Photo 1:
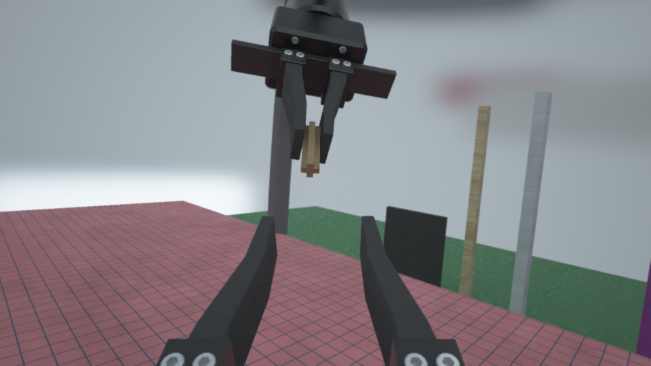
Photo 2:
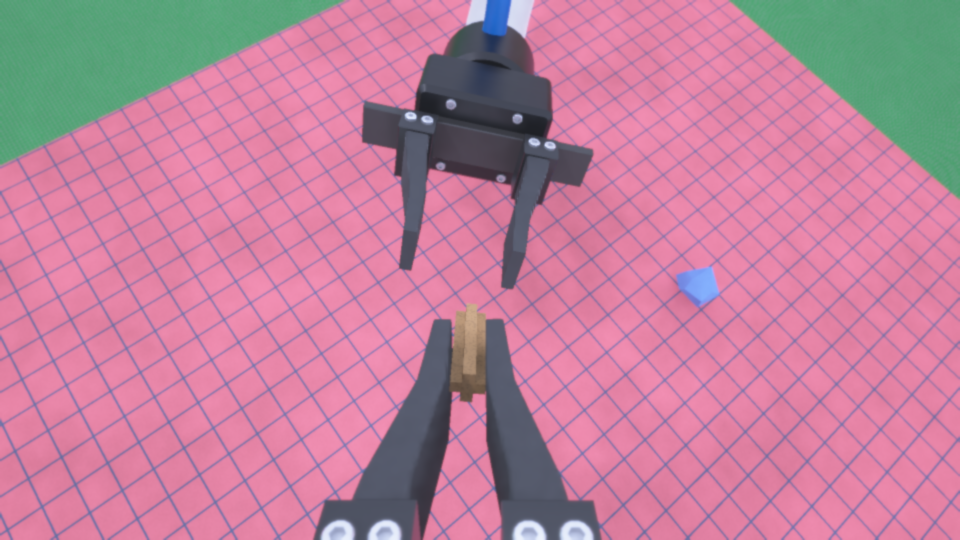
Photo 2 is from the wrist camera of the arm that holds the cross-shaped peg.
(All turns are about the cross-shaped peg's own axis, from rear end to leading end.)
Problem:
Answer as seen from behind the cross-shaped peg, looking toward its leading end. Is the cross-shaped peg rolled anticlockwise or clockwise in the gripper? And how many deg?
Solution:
Clockwise, 6.6 deg
